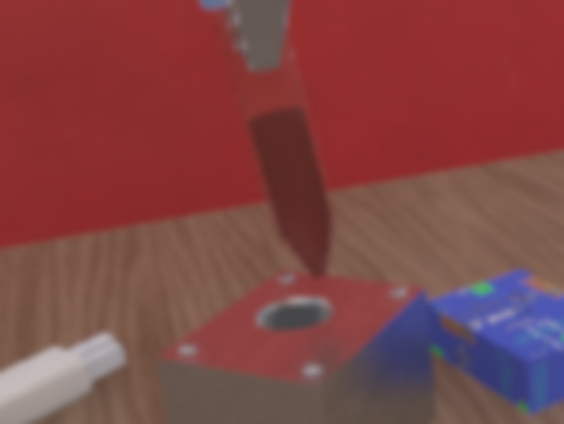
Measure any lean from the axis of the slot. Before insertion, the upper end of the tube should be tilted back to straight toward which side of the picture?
Right
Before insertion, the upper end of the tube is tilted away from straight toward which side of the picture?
Left
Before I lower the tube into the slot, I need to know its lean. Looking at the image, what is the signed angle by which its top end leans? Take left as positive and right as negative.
7°
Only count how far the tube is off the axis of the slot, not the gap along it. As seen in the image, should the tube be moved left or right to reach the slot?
Left
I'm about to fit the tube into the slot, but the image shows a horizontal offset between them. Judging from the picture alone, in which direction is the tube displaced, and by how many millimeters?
Right, 7.6 mm.
